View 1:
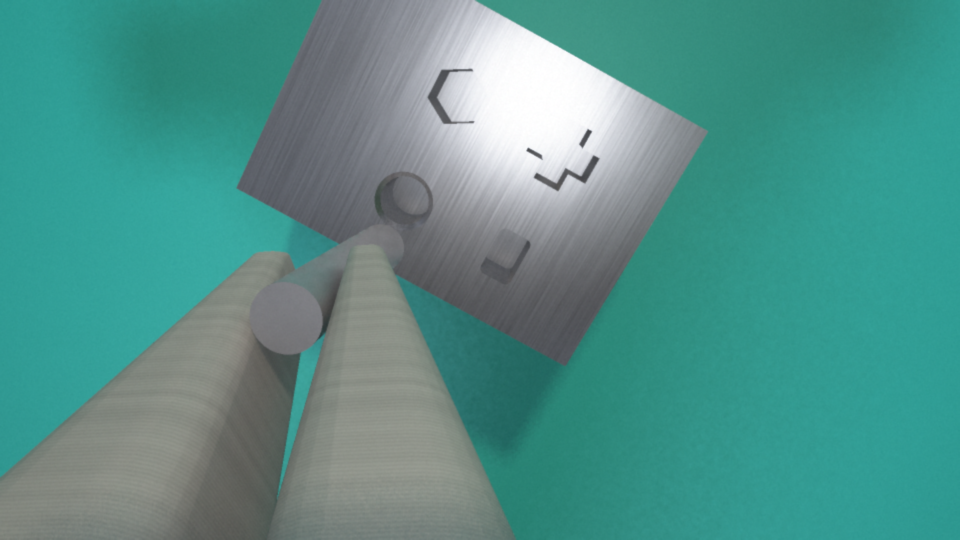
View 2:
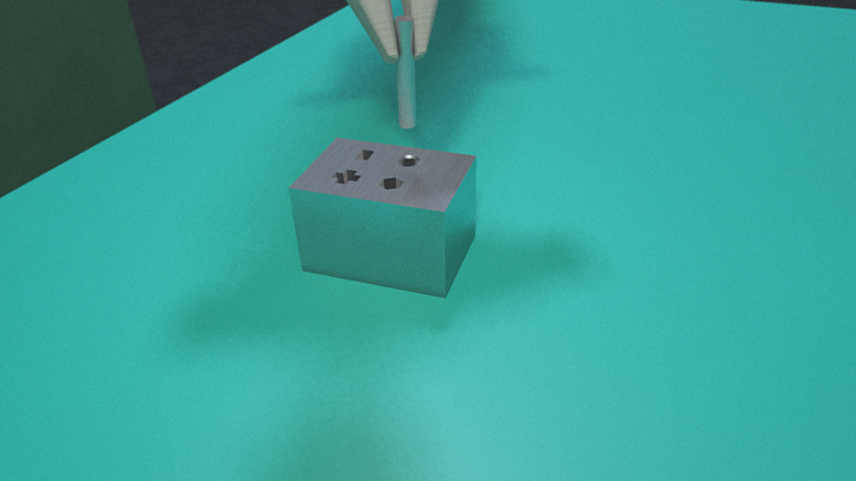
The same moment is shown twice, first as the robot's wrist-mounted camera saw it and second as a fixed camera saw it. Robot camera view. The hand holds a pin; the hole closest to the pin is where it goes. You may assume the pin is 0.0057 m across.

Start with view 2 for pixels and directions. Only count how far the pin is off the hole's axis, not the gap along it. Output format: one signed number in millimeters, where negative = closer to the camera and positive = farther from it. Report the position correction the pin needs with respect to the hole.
-4.2

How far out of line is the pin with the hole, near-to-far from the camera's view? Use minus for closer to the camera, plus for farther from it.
+4.2 mm

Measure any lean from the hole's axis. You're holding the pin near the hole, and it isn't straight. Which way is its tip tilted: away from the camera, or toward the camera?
away

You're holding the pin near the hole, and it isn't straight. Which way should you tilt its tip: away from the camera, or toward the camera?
toward
